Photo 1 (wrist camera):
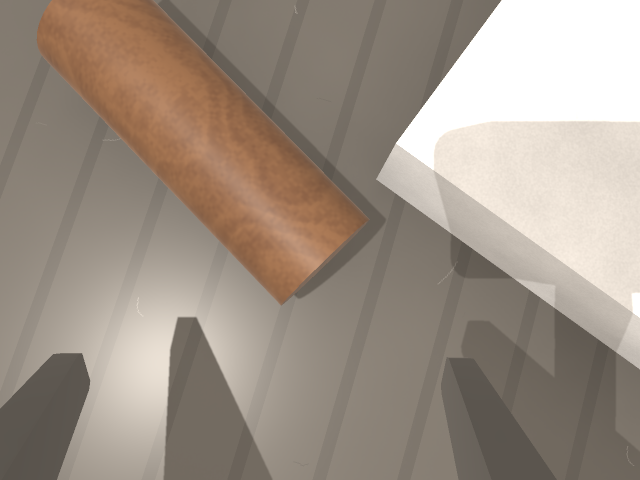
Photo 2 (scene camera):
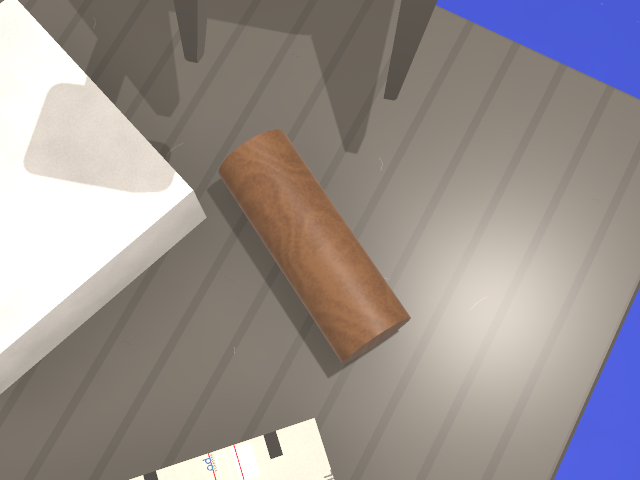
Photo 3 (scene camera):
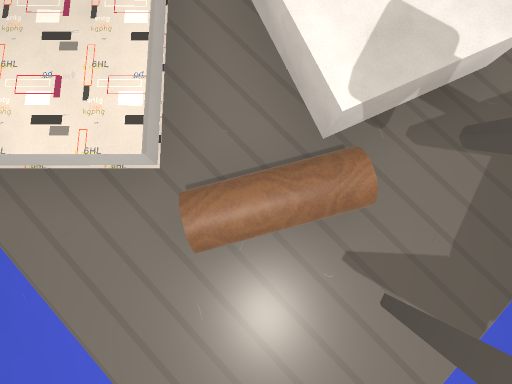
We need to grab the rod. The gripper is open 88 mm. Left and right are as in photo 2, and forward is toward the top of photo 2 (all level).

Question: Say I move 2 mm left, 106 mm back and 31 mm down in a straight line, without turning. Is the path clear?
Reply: No.
